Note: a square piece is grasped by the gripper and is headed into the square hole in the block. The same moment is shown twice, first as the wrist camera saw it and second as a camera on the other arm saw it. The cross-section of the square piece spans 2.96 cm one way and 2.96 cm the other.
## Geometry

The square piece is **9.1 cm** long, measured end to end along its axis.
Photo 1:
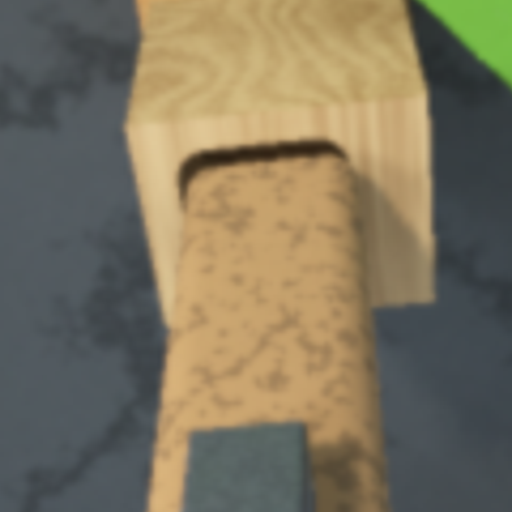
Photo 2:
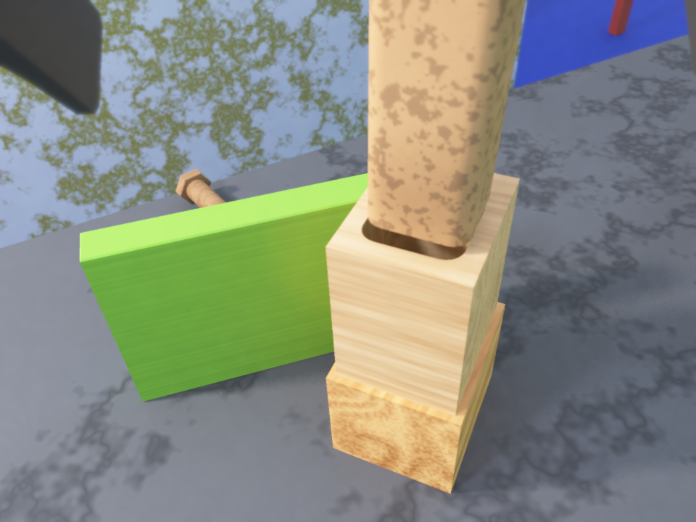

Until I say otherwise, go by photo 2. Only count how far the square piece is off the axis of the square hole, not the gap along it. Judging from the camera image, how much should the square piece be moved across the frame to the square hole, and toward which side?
1.4 mm toward the left
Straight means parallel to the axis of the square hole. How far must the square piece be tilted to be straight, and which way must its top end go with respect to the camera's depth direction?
2 degrees, top end away from the camera
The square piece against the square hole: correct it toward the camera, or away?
toward the camera
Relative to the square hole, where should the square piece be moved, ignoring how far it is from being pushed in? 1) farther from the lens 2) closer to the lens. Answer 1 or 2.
2
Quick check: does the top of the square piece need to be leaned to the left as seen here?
Yes.
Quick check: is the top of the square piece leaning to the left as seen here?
No.
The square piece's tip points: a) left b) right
a
